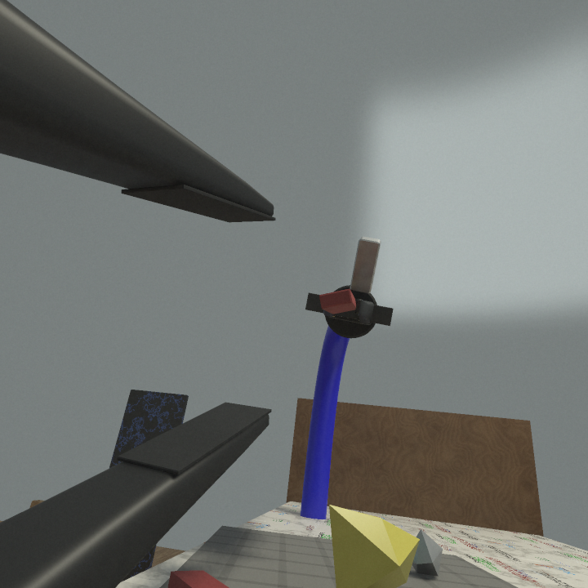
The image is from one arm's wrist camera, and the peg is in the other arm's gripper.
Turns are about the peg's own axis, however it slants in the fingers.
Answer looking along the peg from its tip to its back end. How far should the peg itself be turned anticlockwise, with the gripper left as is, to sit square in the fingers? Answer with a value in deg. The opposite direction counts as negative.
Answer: -22

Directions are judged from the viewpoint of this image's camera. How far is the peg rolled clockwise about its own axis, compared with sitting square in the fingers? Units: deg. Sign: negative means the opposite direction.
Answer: -22
